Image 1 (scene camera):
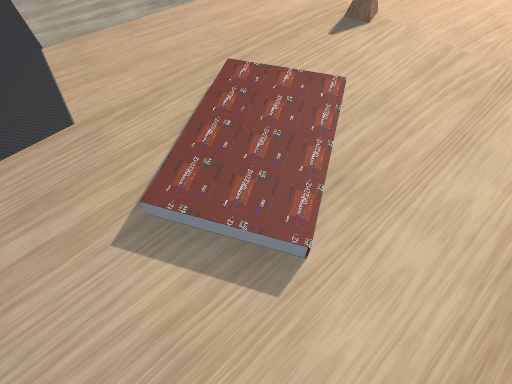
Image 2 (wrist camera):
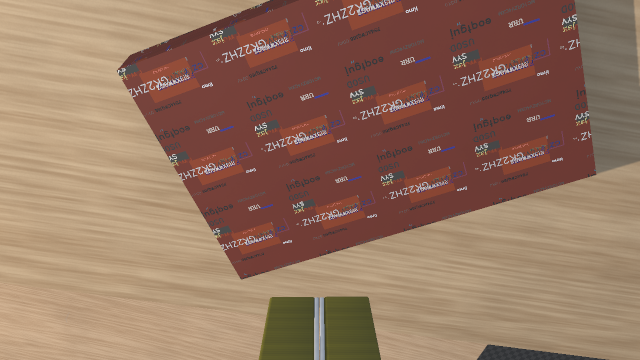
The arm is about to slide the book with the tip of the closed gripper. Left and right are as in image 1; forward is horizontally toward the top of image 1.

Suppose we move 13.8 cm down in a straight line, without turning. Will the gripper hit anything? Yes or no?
No
